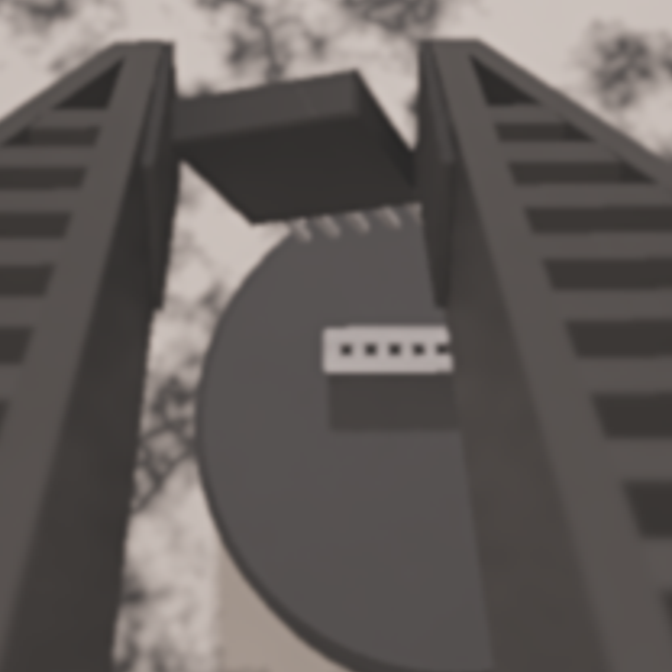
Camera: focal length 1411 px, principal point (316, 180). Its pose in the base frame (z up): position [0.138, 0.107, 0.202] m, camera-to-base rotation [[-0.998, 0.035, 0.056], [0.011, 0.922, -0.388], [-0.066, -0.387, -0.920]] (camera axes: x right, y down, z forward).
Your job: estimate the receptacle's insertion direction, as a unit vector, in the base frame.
[0.00, 0.00, -1.00]
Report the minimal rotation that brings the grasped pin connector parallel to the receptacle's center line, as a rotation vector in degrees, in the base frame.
[-1, -15, 0]
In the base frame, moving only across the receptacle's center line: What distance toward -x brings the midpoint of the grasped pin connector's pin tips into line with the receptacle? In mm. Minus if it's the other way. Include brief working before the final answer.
Move to the right ≈ 2.0 mm, along [-1.00, -0.04, 0.00]
Move further from the camera ≈ 0.9 mm, along [0.04, -1.00, 0.00]
x: 2.0 × -1.0 + 0.9 × 0.04 = -2.0 mm
Answer: +2.0
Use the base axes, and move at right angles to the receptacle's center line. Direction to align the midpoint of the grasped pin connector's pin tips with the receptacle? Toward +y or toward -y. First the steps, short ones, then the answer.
Move to the right ≈ 2.0 mm, along [-1.00, -0.04, 0.00]
Move further from the camera ≈ 0.9 mm, along [0.04, -1.00, 0.00]
y: 2.0 × -0.04 + 0.9 × -1.0 = -1.0 mm
Answer: -y
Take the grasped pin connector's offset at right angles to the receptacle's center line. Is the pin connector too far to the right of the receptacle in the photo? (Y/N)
N
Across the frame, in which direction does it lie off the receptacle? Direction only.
left
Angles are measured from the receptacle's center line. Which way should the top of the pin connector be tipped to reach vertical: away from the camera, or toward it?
toward
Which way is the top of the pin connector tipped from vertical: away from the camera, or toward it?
away
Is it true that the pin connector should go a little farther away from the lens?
Yes
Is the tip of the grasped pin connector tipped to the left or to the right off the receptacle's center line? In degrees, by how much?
15° right
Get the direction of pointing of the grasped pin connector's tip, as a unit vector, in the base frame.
[-0.26, 0.02, -0.96]
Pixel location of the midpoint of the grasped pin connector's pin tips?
(364, 229)
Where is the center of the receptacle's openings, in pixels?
(394, 349)
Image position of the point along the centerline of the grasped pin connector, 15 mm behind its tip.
(302, 156)
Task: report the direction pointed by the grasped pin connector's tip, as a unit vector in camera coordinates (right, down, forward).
[0.33, 0.38, 0.87]
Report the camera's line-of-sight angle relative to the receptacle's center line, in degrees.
16
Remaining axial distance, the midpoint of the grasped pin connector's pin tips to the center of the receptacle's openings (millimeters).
39.1 mm
